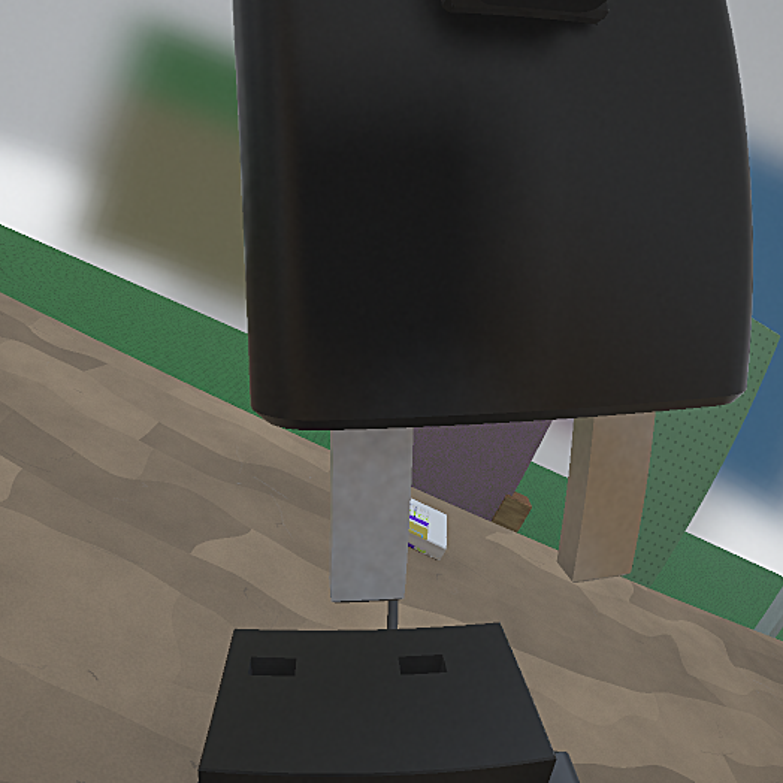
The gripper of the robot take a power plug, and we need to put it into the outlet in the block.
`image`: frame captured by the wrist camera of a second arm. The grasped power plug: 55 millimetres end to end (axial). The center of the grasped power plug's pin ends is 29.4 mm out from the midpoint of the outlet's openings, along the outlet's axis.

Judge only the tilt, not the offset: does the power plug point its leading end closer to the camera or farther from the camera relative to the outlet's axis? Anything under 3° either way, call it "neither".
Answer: neither
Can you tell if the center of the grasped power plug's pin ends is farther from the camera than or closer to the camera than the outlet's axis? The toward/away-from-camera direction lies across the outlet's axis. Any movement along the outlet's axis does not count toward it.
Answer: Closer
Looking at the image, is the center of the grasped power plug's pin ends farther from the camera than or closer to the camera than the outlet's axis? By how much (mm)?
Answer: Closer, 24 mm
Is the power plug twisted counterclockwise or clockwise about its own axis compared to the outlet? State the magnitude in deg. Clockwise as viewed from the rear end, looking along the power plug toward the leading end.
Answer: Counterclockwise, 2°
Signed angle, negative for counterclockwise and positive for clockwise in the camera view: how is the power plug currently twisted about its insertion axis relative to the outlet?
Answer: -2°
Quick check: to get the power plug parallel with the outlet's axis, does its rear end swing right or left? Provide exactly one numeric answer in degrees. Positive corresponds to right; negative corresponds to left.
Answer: 0
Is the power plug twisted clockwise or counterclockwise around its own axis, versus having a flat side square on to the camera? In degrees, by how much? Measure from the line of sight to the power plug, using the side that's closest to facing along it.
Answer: Counterclockwise, 19°
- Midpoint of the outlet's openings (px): (347, 667)
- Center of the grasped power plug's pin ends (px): (485, 585)
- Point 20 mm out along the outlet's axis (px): (352, 549)
